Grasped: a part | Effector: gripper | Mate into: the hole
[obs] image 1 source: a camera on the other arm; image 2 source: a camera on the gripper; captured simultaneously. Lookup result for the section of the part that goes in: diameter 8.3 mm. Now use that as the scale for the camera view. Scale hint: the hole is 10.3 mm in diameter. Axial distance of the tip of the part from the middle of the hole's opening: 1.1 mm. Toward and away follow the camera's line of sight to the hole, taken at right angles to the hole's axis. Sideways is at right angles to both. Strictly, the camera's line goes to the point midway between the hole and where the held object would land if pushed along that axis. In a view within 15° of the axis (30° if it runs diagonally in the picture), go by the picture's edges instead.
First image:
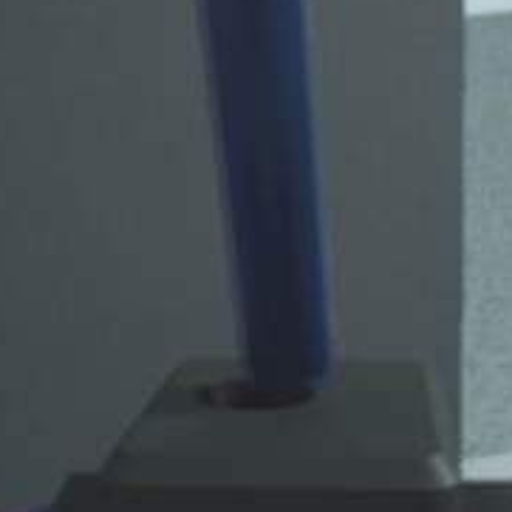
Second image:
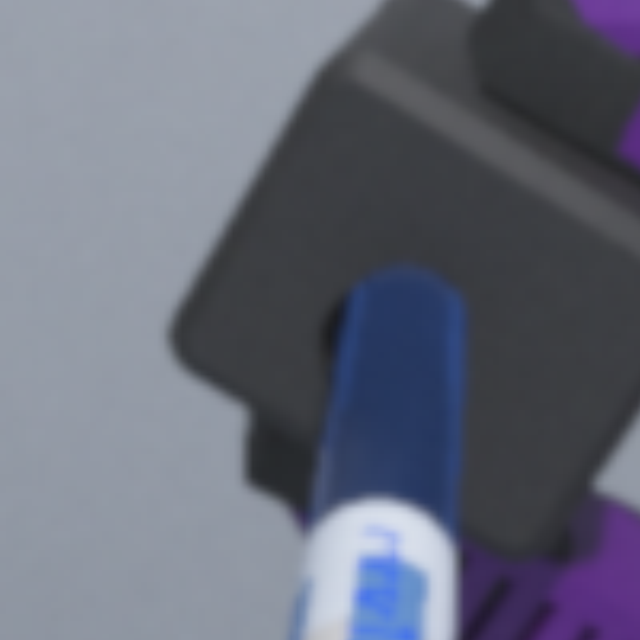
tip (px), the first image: (291, 380)
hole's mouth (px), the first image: (255, 393)
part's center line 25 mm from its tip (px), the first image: (261, 80)
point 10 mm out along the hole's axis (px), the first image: (253, 279)
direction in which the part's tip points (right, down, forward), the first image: [0.05, 0.91, 0.41]
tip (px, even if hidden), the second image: (406, 316)
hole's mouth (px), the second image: (391, 351)
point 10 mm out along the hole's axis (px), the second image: (373, 392)
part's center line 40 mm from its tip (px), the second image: (375, 604)
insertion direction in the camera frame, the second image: [0.05, -0.32, 0.95]
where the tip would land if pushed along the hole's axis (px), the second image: (408, 312)
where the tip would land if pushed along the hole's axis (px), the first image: (291, 392)

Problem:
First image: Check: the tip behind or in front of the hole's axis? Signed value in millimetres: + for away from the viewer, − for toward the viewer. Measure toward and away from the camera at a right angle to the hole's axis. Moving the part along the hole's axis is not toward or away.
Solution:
0.1

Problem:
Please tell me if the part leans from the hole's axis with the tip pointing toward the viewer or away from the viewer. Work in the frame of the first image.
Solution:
away

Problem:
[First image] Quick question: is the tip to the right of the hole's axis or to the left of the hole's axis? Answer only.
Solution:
right

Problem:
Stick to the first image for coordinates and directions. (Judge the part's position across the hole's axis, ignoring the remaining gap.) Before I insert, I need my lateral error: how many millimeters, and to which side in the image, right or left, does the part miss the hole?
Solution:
3.1 mm, right

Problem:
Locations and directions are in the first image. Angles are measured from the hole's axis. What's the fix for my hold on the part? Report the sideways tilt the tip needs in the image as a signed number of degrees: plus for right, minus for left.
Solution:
-5°

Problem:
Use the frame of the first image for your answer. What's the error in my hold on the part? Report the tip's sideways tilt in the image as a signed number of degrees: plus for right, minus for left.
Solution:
5°
